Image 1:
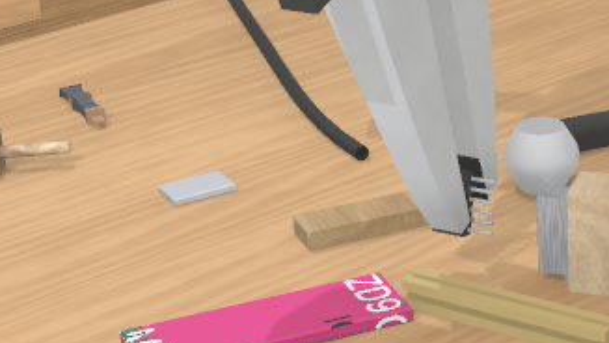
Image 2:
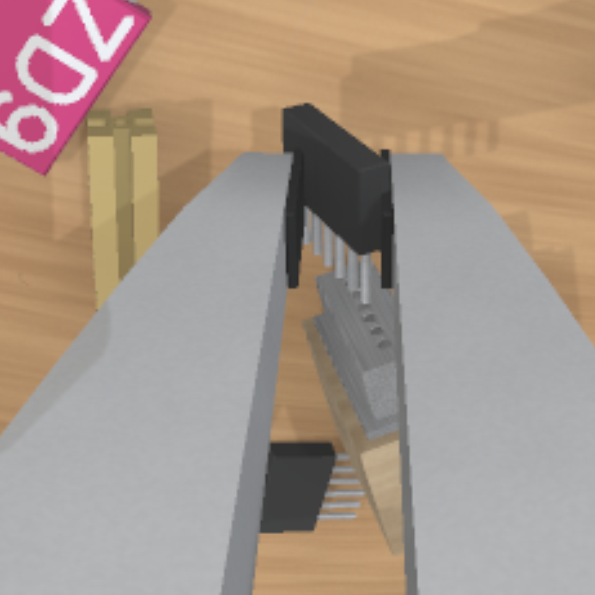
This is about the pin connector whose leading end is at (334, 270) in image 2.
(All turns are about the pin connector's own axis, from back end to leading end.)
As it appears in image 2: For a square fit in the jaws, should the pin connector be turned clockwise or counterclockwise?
Clockwise
